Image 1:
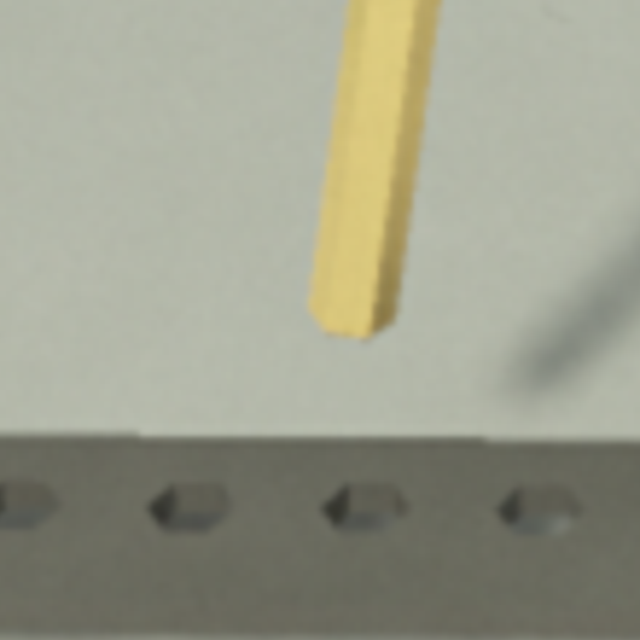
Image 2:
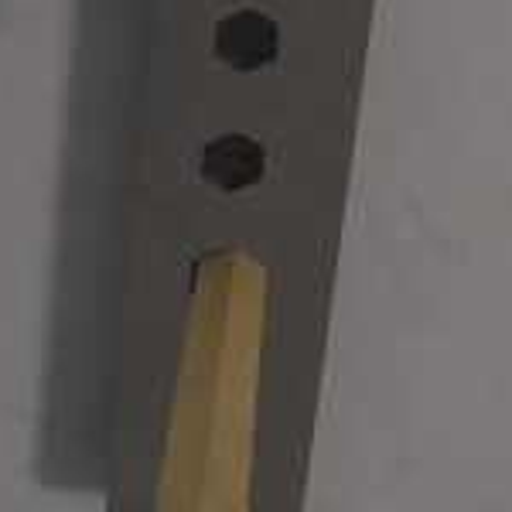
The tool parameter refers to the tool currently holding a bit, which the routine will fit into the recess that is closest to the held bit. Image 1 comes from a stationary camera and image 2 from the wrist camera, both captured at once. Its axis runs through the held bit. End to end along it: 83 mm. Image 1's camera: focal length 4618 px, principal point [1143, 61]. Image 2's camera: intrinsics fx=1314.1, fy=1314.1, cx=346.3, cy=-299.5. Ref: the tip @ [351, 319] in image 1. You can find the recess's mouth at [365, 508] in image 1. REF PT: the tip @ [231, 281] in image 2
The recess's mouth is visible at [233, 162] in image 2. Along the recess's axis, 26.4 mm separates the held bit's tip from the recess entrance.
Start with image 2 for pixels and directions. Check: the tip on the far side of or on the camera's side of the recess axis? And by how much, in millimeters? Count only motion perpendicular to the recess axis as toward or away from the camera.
0 mm

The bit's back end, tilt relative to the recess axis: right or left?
left

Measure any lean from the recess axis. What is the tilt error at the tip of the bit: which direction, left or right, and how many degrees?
Right, 3°

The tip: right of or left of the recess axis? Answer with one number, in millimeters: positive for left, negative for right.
0

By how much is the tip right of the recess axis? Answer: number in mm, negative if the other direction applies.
0

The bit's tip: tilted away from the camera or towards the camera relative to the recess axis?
away

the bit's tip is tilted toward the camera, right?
no
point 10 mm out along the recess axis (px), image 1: [360, 438]
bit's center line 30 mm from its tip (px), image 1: [383, 86]
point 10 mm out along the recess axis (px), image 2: [232, 203]
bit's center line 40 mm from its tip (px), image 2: [203, 487]
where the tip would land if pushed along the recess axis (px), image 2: [233, 161]
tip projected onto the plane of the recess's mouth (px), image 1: [366, 508]

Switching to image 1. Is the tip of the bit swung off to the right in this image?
No.
